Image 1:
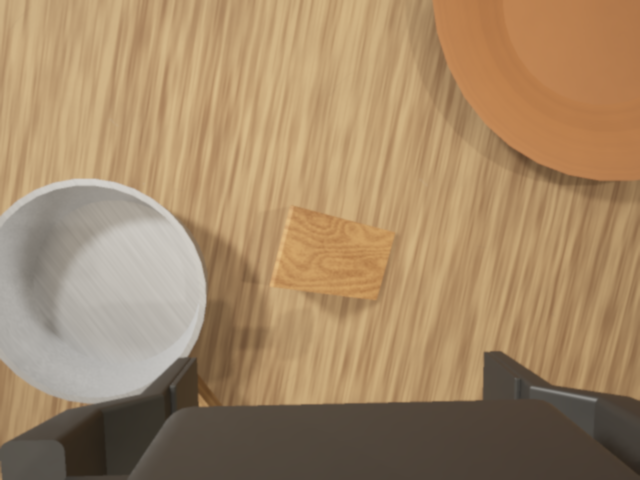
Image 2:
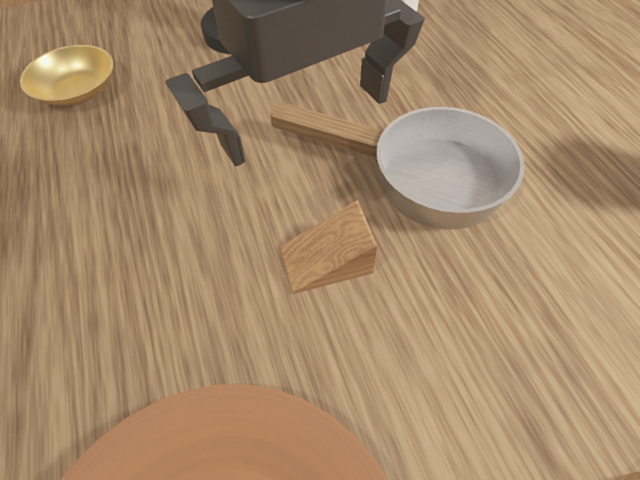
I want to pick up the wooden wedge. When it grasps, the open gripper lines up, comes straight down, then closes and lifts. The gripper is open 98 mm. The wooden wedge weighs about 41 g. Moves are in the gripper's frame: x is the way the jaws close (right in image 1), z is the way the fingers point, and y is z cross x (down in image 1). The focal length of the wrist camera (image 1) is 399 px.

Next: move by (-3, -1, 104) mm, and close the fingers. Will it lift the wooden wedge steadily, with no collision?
No.

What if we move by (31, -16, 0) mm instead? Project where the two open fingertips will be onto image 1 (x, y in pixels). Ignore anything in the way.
(289, 342) and (573, 336)

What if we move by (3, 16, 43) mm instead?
(232, 380) and (447, 375)
